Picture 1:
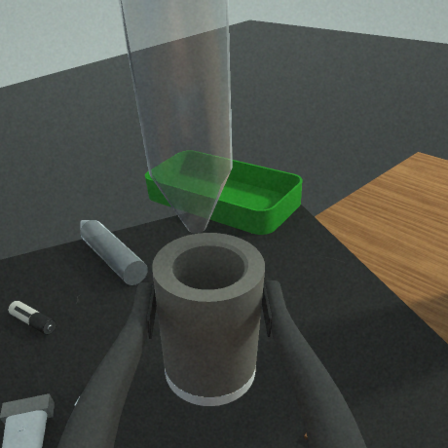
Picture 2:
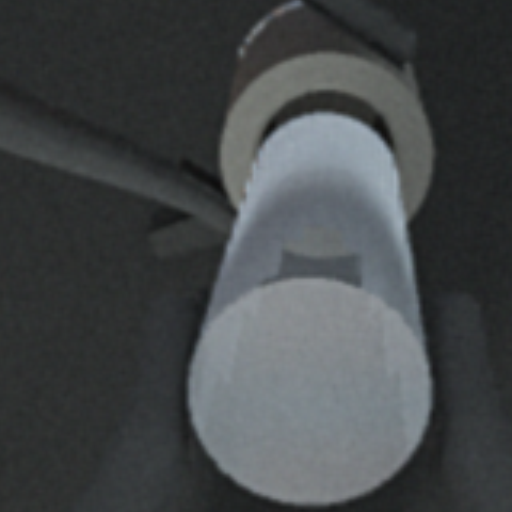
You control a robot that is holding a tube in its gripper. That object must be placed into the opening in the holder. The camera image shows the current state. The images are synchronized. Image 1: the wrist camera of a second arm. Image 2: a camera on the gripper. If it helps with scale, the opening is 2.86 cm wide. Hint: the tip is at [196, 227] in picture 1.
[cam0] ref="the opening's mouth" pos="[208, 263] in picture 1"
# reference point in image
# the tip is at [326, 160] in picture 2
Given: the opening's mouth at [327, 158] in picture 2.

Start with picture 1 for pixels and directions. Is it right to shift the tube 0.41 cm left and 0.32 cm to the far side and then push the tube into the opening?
Not yet. That move goes the wrong way. Swing the tube's tail end 3 degrees right and 4 degrees to the far side, pivoting on its tip. Shift the tube 0.41 cm right and 0.32 cm to the far side. Then push it straight in.
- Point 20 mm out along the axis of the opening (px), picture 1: [207, 219]
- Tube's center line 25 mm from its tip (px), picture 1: [190, 163]
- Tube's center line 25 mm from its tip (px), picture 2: [324, 189]
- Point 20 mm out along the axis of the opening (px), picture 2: [328, 187]
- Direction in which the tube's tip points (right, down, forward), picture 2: [0.00, -0.29, 0.96]
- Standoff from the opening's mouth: 1.89 cm
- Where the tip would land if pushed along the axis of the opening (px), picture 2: [325, 134]
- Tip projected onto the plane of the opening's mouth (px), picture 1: [198, 269]
